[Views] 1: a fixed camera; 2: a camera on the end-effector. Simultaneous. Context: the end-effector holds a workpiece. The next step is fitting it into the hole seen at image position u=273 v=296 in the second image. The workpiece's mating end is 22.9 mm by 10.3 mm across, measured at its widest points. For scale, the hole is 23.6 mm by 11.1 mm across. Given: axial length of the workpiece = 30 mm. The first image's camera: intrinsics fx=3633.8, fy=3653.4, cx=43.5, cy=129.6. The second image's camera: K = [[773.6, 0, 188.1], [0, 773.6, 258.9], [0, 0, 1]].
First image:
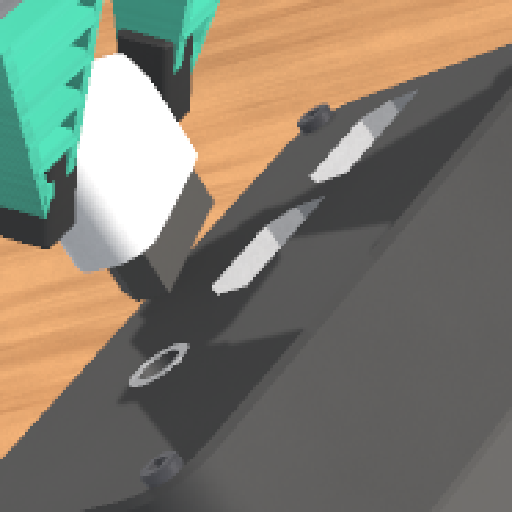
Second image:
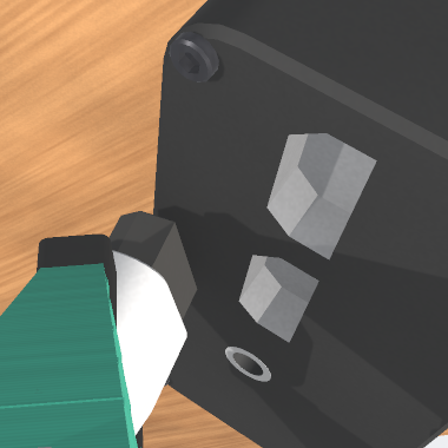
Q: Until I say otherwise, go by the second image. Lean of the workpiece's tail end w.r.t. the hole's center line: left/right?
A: Right
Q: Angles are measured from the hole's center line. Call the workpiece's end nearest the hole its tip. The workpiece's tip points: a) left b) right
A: a
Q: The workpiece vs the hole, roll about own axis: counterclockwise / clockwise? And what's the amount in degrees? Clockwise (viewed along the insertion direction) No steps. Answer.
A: Counterclockwise, 12°
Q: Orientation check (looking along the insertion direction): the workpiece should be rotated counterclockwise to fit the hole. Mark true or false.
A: False
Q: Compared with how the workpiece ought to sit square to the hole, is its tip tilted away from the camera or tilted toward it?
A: Toward it
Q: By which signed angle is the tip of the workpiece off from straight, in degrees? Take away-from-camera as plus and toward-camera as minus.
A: -4°
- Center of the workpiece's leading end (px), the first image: (166, 254)
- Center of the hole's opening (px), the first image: (262, 248)
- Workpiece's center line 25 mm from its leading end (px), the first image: (87, 132)
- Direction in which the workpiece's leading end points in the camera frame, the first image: [0.51, 0.77, 0.39]
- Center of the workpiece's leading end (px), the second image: (159, 247)
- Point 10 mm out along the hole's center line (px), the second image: (242, 342)
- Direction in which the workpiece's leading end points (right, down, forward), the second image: [0.41, -0.83, 0.38]
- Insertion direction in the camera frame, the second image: [0.55, -0.71, 0.44]
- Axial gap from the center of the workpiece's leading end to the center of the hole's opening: 3.7 mm
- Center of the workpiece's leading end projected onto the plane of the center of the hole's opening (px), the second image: (172, 232)
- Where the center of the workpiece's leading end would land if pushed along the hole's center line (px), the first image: (179, 273)
